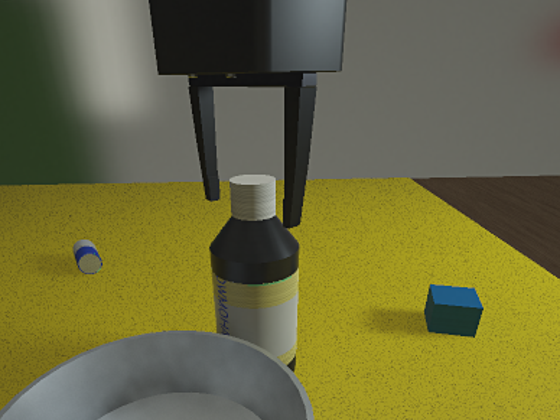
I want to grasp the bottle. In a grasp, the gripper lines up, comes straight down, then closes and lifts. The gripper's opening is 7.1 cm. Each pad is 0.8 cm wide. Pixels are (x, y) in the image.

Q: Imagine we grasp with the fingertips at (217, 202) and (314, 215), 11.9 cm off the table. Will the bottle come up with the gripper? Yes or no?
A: No
